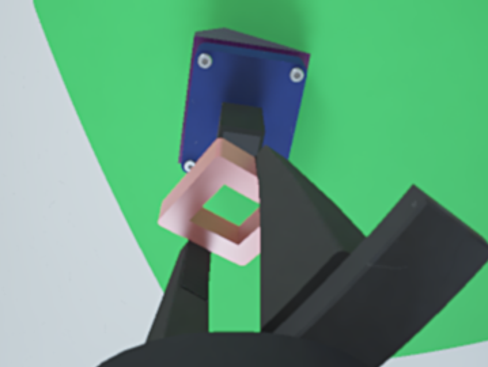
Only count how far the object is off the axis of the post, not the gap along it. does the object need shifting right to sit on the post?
yes

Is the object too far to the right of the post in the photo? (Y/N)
N

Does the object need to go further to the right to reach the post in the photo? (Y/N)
Y

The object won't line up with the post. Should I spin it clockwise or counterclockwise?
Spin it 27.2° counterclockwise.

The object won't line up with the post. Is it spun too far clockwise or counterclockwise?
It's spun 27.2° too far clockwise.

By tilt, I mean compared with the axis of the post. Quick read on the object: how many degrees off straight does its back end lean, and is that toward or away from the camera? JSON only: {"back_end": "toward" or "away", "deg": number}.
{"back_end": "away", "deg": 9.3}
